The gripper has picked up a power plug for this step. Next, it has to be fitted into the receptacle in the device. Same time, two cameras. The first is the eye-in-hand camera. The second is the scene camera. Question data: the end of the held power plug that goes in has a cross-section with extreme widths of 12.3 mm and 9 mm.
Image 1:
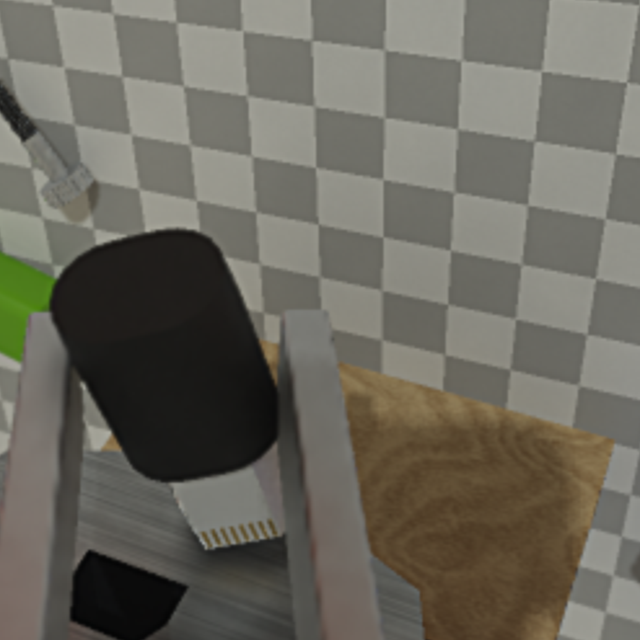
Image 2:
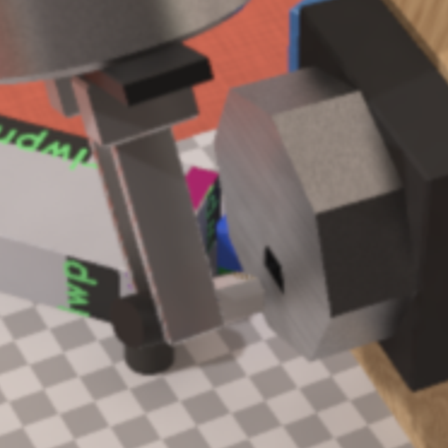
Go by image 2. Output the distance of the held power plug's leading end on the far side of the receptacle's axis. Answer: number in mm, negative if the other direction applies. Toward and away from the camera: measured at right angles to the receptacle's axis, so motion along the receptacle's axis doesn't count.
+16.4
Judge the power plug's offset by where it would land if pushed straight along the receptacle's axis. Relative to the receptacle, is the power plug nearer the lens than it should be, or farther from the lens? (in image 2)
Farther
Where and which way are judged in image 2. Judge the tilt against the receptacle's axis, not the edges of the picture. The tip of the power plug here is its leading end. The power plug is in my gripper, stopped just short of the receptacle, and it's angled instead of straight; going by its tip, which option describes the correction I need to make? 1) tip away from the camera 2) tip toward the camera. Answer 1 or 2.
2
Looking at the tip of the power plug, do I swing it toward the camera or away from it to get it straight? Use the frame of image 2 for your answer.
Toward
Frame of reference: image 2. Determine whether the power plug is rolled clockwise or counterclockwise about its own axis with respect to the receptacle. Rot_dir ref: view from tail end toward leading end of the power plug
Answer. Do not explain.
Counterclockwise
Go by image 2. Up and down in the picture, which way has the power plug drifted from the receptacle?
Down
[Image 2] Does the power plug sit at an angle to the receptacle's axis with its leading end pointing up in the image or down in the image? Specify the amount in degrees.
Down, 2°
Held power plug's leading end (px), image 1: [242, 509]
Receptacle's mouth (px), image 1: [118, 598]
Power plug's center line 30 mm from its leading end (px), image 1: [165, 346]
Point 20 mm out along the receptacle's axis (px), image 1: [100, 478]
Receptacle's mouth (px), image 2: [274, 267]
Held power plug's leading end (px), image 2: [251, 290]
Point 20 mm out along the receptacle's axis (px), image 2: [203, 288]
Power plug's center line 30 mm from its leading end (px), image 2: [156, 315]
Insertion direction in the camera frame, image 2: [0.90, -0.28, 0.35]
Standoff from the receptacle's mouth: 2.8 mm
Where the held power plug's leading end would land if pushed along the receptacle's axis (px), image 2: [260, 288]
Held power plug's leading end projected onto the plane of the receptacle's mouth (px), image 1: [242, 524]
